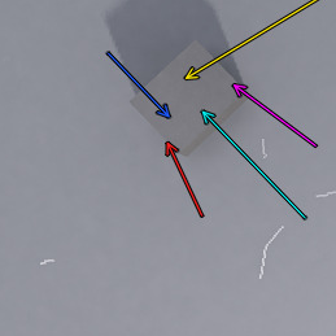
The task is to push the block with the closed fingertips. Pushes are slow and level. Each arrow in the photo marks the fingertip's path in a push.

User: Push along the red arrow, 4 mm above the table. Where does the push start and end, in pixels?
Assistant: From (202, 215) to (167, 143)

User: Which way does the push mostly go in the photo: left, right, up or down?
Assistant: up

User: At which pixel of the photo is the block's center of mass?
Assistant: (191, 99)

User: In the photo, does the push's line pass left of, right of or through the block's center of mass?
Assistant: Left of it

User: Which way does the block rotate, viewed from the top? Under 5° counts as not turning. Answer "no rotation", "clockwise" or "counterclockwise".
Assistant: clockwise
